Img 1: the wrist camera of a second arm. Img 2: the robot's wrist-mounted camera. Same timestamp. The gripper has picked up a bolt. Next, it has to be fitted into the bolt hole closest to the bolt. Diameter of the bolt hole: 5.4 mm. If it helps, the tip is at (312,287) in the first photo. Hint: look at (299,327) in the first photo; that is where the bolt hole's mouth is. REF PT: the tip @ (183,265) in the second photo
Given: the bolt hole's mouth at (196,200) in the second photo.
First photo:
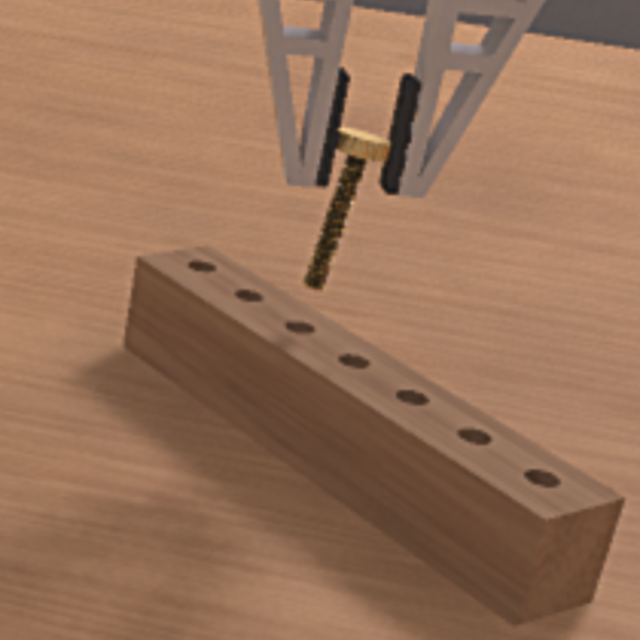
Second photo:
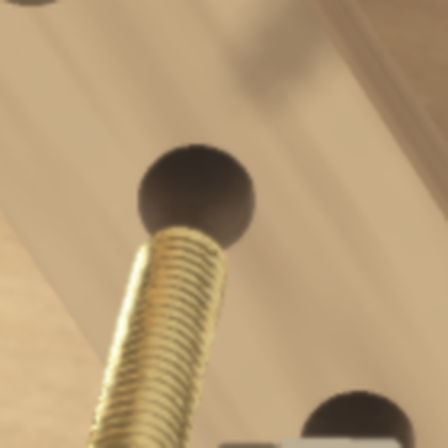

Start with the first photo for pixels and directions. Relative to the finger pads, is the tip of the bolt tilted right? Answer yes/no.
No
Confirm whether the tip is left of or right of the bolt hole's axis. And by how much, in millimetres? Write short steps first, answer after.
Tip at (312,287), bolt hole at (299,327)
Gap along the axis ≈ 7.6 mm
Pushed straight in, it lands at (304,327)
Its miss has a component of 4.4 px right
Scale that way ≈ 5.89 px/mm
Offset = 4.4 / 5.89 = 0.7 mm
Answer: 0.7 mm right
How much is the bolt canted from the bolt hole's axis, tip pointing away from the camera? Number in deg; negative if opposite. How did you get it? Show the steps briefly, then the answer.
If it were straight, the bolt would be seen about 68° from end-on
It's seen about 78° from end-on
Its tail end leans 78 - 68 = 10° farther from the camera, so its tip points closer to the camera
Answer: -10
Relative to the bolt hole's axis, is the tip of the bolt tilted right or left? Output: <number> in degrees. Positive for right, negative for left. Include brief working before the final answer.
Tip at (312,287)
20 mm back along its center line: (350,174)
If it were straight, that would be at (335,176)
The difference has a component of 14.5 px right
At about 6.15 px/mm, that's 14.5 / 6.15 = 2.4 mm
Its tail end leans asin(2.4 / 20) = 7° that way, so its tip points left
Answer: -7
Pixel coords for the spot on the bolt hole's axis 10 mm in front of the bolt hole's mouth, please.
(310,274)
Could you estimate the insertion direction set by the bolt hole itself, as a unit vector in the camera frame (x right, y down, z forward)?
[-0.09, 0.87, 0.48]
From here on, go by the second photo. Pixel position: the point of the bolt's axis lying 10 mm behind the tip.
(151,390)
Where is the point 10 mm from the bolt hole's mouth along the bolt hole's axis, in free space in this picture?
(203,286)
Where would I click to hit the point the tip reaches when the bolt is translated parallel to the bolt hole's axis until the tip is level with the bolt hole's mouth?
(179,200)
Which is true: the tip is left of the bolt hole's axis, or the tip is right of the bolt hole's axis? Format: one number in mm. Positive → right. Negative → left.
-0.8
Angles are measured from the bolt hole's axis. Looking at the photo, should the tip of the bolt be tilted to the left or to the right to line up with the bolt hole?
To the left.
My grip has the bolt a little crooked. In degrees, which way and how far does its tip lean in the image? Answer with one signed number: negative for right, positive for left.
-9°
